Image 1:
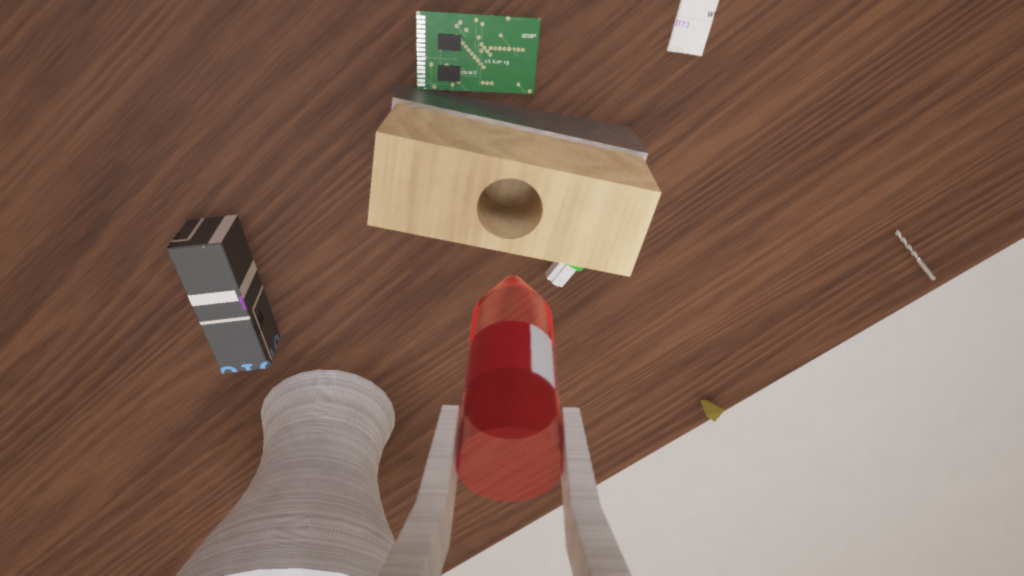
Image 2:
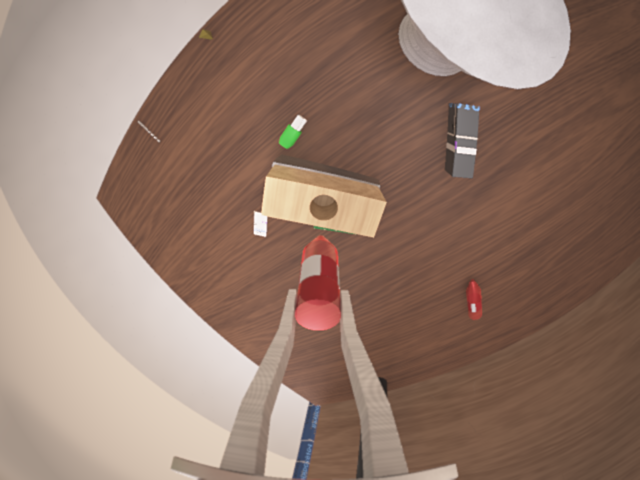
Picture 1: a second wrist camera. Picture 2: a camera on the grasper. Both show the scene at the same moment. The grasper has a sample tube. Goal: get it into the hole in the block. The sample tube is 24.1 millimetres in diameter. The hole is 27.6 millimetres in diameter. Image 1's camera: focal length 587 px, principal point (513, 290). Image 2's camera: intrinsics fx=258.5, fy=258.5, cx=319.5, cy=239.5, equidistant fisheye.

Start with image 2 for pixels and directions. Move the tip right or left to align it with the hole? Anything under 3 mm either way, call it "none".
none
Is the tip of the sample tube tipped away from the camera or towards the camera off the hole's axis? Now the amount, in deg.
0 degrees
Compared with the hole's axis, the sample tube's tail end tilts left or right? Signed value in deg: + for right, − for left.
0
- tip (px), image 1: (512, 282)
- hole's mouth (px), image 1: (509, 209)
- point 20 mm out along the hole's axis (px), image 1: (508, 230)
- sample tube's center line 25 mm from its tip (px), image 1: (512, 326)
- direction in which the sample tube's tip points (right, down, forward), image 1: [0.01, -0.53, 0.85]
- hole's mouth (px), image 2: (323, 207)
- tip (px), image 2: (320, 238)
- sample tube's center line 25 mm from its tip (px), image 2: (320, 257)
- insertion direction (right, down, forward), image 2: [0.02, -0.52, 0.85]
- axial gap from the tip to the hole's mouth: 58 mm
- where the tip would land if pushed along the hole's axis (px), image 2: (321, 207)
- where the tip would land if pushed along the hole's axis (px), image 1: (514, 210)
